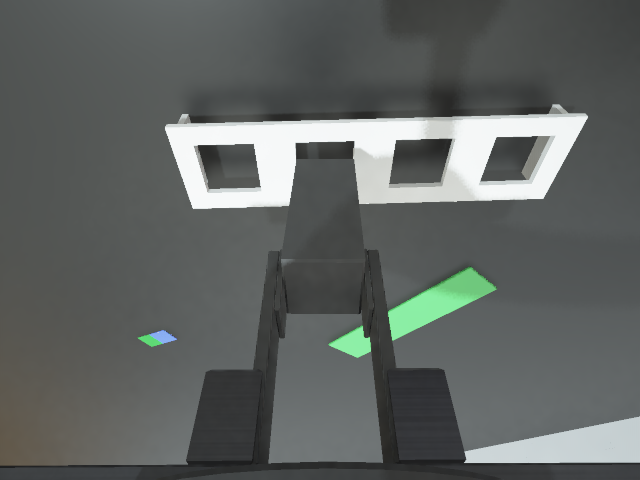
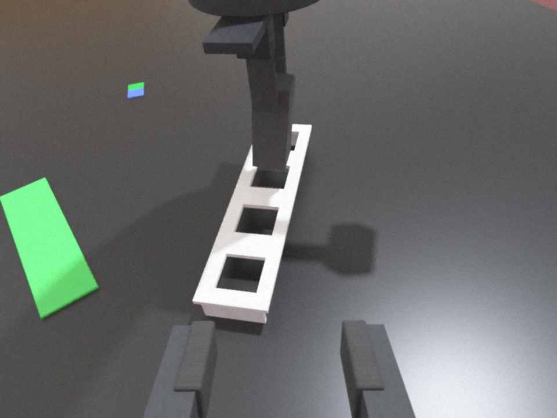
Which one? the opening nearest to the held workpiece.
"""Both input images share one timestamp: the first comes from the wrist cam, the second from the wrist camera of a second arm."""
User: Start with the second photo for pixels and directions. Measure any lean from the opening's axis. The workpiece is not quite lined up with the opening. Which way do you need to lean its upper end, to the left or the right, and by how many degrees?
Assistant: To the left, 7°
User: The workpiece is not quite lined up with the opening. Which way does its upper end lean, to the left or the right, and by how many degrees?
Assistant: To the right, 7°
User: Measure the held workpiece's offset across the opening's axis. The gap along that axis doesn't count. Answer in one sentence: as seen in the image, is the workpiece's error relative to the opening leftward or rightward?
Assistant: Its error is rightward.
